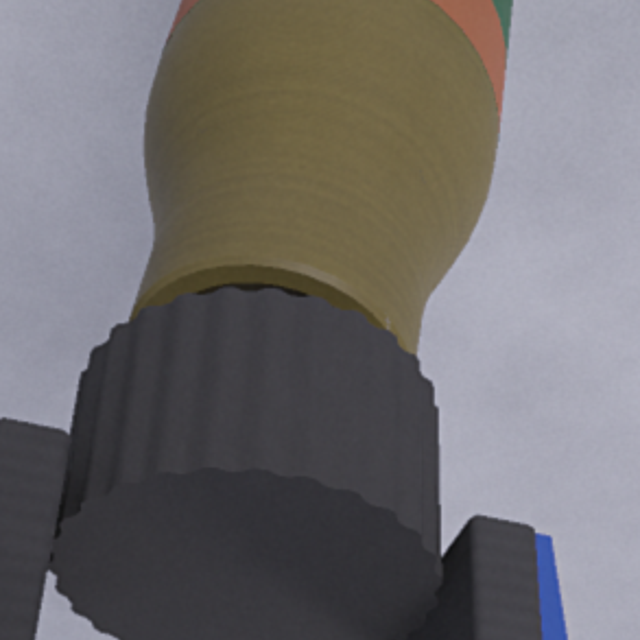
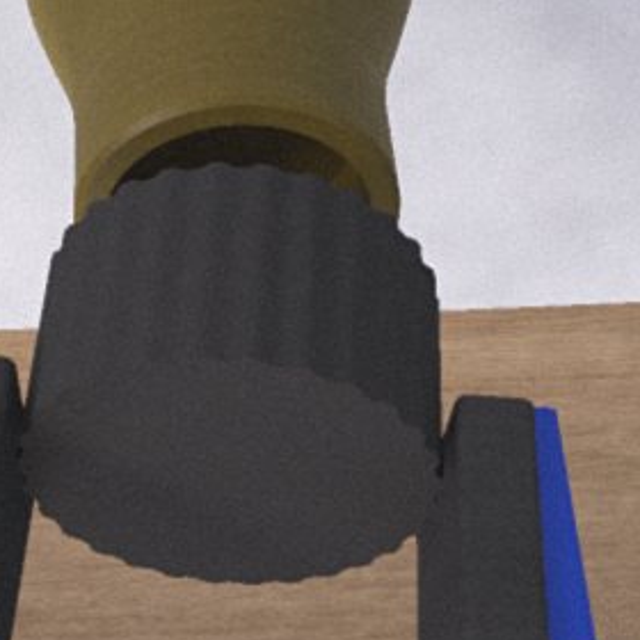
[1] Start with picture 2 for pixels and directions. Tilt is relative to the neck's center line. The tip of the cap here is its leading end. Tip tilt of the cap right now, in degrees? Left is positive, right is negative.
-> -7°
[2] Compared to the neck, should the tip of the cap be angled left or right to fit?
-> Left.
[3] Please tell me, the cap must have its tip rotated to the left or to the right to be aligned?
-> To the left.
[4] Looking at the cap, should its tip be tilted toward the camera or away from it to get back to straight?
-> toward
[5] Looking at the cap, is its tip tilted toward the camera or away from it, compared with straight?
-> away
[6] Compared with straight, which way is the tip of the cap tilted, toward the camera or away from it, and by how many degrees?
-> Away from the camera, 2°
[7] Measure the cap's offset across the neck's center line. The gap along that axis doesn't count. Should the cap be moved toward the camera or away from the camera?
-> toward the camera
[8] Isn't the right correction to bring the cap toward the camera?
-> Yes
